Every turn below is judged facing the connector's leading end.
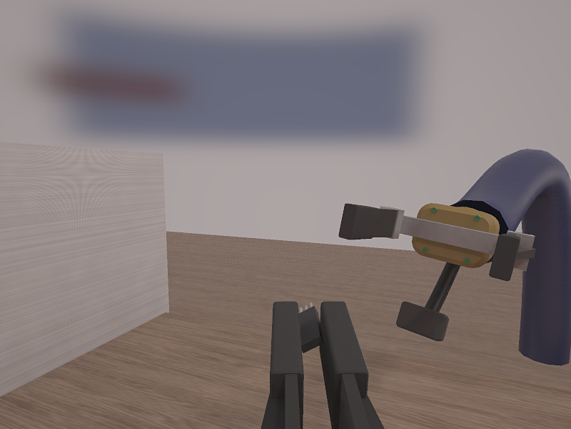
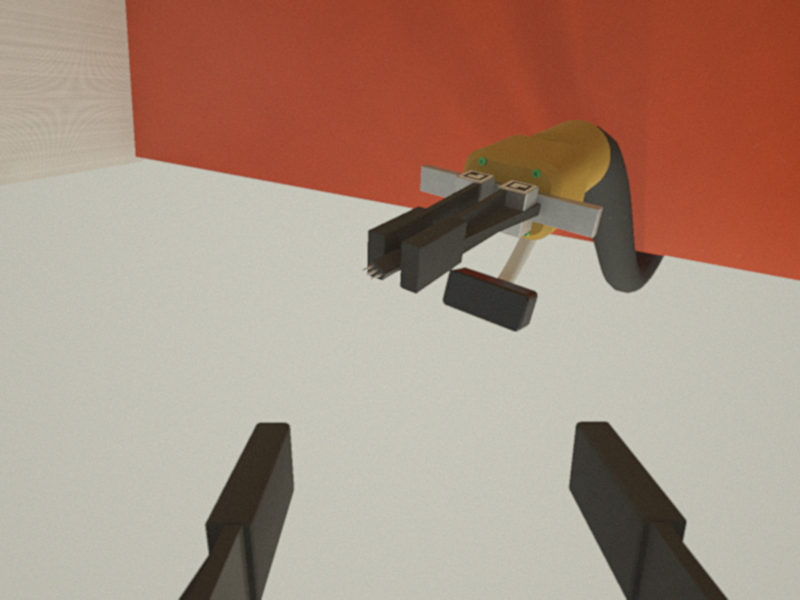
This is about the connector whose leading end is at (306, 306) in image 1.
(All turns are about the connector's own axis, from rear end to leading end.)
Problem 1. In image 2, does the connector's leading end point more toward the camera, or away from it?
toward

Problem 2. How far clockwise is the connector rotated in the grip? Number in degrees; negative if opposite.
28

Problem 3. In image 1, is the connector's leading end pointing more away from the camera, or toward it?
away

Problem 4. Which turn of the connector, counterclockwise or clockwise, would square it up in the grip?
counterclockwise
